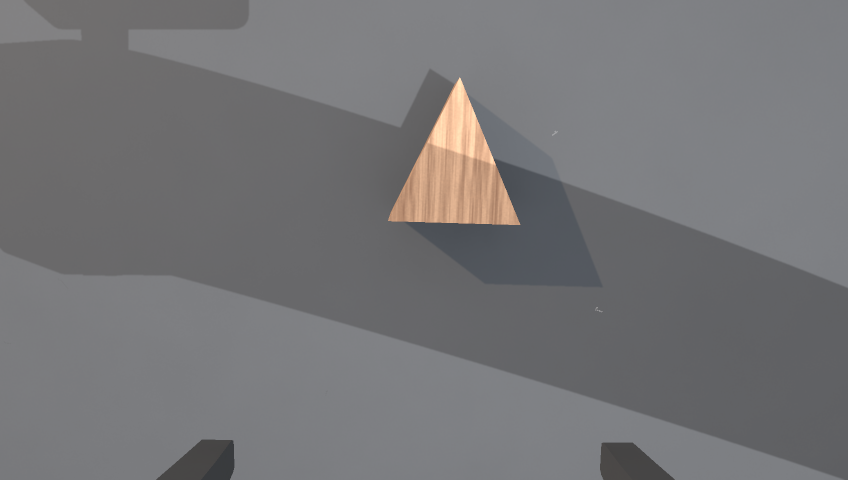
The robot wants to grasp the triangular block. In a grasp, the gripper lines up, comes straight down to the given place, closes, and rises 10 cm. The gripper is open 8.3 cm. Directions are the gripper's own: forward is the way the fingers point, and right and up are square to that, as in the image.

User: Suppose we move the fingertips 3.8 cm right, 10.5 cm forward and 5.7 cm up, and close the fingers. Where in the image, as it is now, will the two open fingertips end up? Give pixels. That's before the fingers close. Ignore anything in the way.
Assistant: (410, 176) and (633, 178)

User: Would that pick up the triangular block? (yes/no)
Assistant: no
